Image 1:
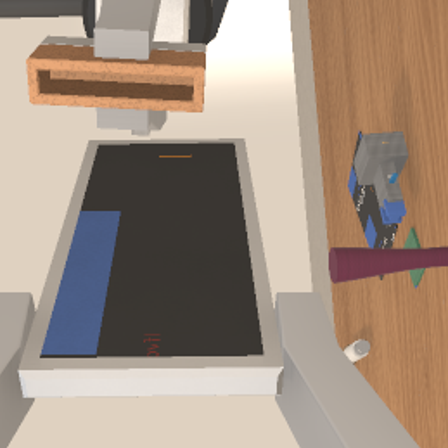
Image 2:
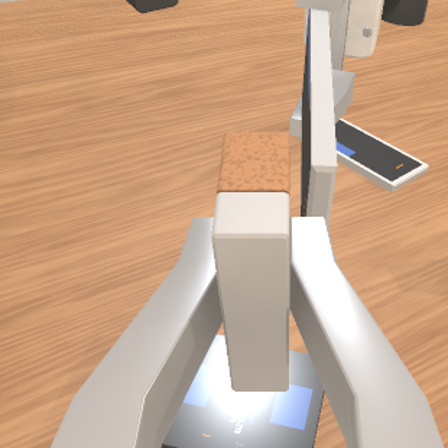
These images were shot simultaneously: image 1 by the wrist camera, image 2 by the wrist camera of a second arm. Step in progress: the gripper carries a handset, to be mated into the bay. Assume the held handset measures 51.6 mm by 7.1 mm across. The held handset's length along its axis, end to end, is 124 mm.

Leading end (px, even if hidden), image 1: (167, 148)
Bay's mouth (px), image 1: (115, 86)
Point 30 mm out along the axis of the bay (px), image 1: (104, 114)
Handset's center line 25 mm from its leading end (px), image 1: (165, 178)
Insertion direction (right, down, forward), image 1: [0.03, -0.56, 0.83]
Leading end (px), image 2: (316, 235)
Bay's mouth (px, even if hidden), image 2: (260, 222)
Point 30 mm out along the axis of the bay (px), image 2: (264, 153)
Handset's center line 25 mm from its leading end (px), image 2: (315, 184)
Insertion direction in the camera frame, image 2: [0.00, 0.73, -0.69]
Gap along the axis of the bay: 13.0 mm
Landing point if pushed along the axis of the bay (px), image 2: (317, 267)
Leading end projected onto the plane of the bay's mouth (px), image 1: (169, 135)

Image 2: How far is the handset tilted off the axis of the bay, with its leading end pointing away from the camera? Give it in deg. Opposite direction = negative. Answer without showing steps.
-1.9

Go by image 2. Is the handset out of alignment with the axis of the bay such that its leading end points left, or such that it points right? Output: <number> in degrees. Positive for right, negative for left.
-1.2

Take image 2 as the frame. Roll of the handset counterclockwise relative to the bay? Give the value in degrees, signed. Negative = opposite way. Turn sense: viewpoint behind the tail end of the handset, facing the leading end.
+3.1

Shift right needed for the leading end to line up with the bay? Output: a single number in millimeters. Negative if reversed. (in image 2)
-15.9

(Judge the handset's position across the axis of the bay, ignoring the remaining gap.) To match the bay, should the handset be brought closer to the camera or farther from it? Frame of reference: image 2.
Closer

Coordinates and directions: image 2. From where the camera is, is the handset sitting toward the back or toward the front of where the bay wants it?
back
